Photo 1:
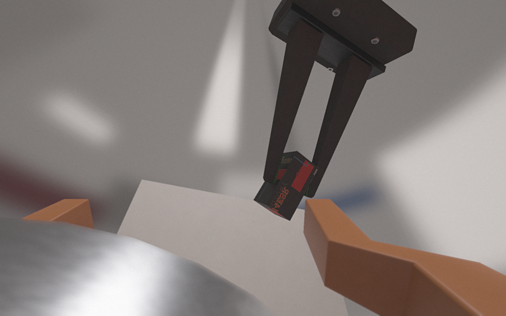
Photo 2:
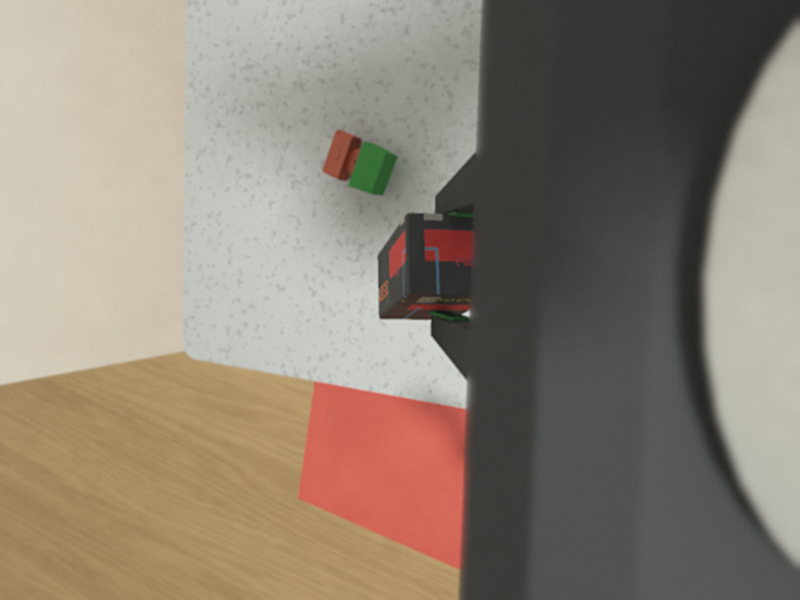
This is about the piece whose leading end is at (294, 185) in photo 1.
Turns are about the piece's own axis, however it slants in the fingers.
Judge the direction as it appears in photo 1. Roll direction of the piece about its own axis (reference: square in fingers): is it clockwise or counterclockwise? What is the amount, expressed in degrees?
clockwise, 14 degrees
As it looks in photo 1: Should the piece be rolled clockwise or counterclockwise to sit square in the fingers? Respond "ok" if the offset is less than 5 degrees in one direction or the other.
counterclockwise
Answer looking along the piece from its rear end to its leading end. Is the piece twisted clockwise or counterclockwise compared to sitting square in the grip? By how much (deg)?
counterclockwise, 14 degrees
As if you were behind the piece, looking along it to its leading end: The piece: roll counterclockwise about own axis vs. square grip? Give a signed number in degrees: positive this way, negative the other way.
14
